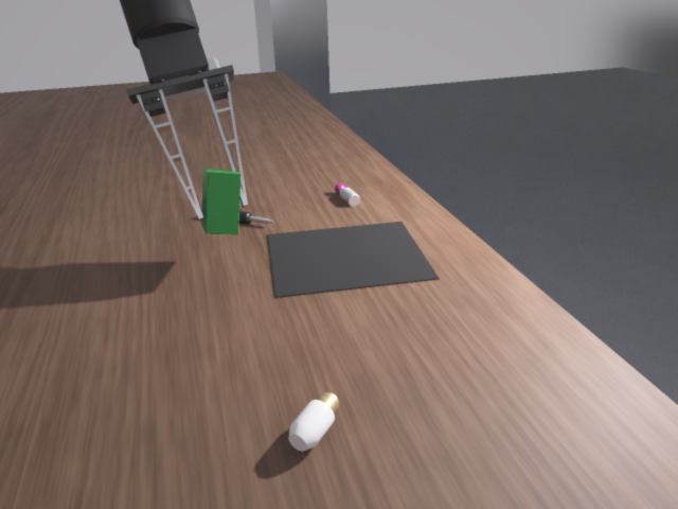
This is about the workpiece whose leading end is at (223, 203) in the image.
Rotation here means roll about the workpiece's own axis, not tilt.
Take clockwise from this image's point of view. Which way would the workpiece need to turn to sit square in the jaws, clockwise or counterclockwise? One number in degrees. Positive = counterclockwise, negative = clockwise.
19.1
